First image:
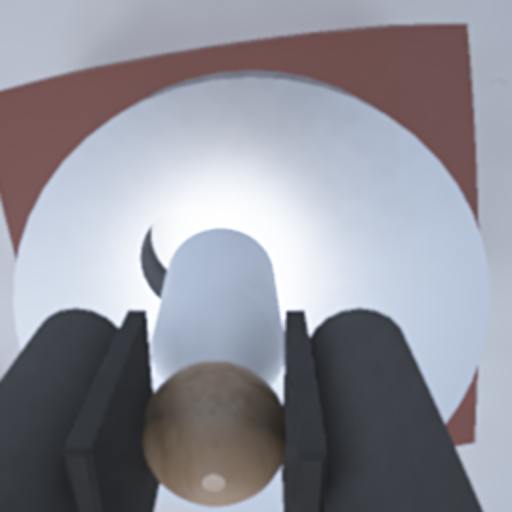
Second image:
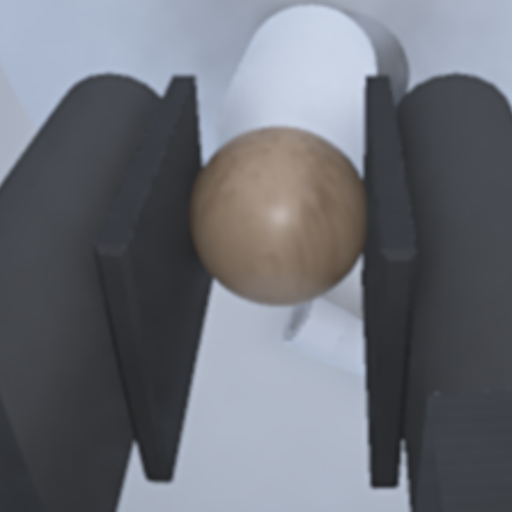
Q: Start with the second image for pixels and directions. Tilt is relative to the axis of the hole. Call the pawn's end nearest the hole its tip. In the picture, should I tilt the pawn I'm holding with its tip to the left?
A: Yes

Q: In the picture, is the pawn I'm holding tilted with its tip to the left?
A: No

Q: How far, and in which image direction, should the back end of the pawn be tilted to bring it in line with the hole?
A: 2° to the right

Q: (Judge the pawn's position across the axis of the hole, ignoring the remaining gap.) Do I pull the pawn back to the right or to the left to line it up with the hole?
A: right

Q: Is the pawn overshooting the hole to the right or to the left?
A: left

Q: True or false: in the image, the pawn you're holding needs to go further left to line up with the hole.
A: False

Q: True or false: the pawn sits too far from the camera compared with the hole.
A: False

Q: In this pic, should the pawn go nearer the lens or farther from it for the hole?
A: Farther

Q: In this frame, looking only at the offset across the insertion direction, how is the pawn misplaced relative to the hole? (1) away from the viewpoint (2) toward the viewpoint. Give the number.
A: 2

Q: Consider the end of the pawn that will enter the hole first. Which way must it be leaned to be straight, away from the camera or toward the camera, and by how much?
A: Toward the camera, 2°

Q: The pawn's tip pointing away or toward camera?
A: away

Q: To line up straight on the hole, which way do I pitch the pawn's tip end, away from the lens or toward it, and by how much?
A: Toward the lens, 2°
